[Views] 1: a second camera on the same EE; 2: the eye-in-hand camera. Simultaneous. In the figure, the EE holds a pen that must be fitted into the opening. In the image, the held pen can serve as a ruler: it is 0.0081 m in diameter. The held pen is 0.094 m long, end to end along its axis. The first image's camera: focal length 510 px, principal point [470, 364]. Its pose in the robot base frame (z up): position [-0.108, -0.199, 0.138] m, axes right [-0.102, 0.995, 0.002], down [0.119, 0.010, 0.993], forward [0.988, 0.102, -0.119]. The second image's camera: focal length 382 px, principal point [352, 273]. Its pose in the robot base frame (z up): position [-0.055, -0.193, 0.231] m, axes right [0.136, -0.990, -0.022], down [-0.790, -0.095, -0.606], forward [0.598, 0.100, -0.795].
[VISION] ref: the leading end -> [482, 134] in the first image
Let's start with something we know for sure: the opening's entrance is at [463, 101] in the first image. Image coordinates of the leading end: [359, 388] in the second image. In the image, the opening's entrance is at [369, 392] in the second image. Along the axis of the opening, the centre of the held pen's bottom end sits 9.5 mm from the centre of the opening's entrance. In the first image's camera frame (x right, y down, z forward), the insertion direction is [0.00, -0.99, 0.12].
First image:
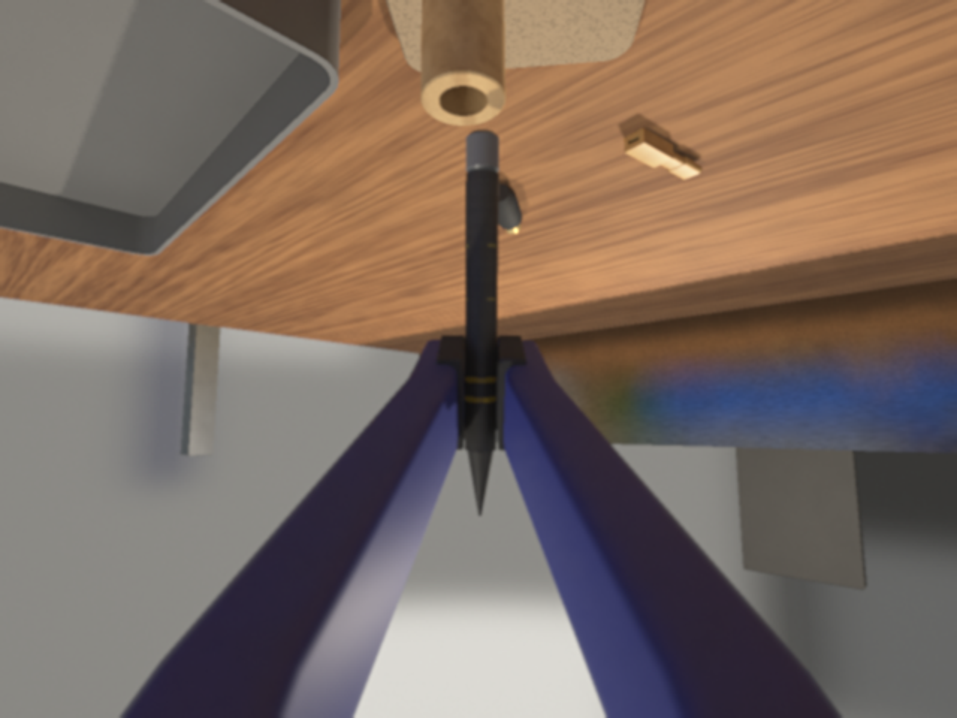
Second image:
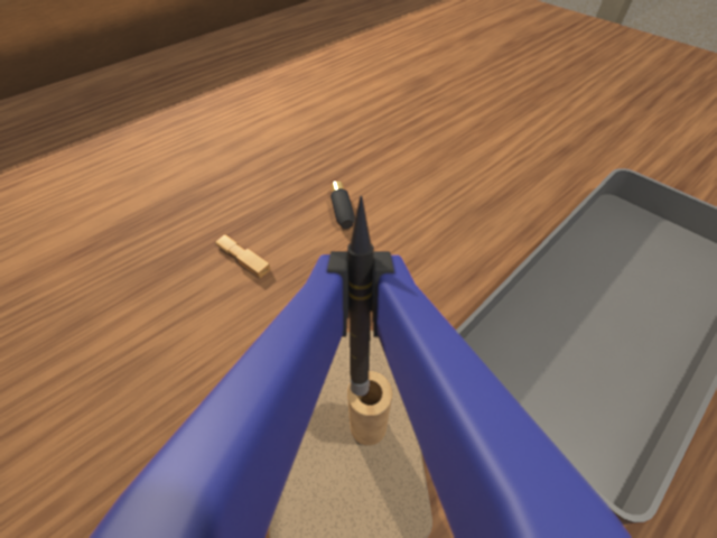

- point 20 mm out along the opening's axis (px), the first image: [463, 179]
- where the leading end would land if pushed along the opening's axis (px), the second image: [359, 396]
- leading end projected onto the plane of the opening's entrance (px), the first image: [482, 96]

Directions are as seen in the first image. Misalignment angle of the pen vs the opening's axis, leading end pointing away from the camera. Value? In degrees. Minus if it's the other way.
-12

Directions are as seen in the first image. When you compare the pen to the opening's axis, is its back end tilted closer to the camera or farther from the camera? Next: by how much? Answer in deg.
farther, 12°
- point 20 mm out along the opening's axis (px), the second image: [370, 375]

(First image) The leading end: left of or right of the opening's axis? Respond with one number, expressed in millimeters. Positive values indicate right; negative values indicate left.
4.6

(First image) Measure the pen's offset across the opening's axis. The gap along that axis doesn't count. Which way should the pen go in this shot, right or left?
It should go left.

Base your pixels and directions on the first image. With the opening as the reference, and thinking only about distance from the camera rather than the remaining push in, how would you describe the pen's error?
Closer to the camera than the target

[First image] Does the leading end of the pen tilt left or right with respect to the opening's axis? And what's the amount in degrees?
0°
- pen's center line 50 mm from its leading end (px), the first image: [481, 344]
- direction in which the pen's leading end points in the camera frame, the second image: [0.01, 0.76, 0.65]
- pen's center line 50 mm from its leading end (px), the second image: [360, 308]
